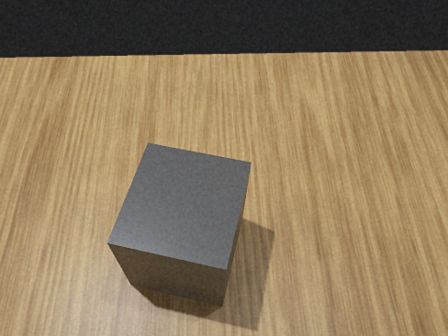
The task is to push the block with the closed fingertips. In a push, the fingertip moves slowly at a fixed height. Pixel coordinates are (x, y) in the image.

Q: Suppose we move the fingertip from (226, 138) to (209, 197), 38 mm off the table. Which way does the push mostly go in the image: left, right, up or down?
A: down

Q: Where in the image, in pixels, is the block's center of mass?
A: (186, 228)

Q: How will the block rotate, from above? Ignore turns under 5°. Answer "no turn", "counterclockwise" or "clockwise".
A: clockwise
